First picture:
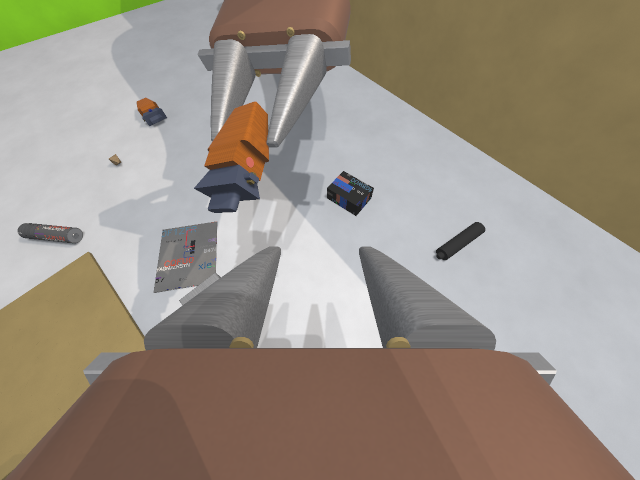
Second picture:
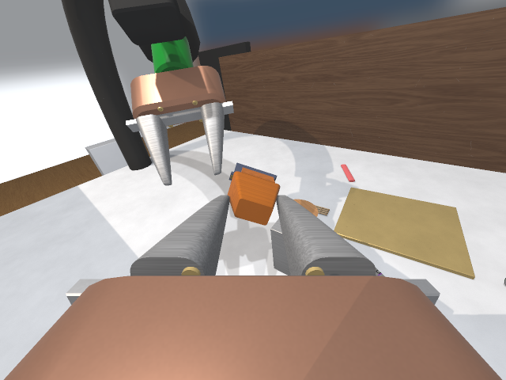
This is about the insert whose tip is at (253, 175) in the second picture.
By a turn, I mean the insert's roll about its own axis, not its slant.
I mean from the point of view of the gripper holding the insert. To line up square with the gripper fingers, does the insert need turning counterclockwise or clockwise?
Counterclockwise
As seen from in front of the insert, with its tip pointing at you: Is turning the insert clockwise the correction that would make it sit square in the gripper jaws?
Yes
